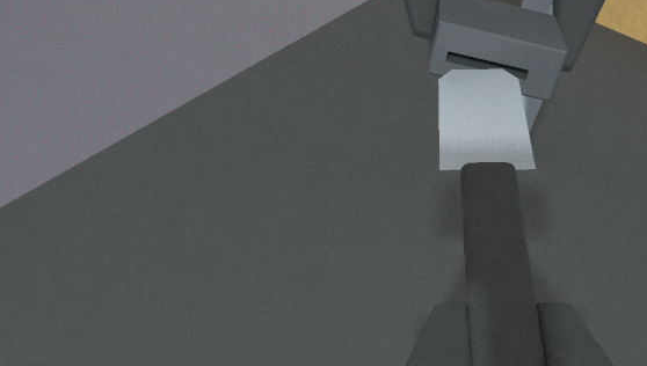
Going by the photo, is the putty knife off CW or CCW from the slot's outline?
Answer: It's off 14° CCW.
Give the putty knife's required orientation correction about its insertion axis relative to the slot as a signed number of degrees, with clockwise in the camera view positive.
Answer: 14°
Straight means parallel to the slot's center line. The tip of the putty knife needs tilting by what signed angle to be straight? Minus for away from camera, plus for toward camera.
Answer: -5°
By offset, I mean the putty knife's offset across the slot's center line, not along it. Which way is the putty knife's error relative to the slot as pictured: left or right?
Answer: Left
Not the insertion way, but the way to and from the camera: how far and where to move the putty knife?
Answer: 1.2 mm farther from the camera
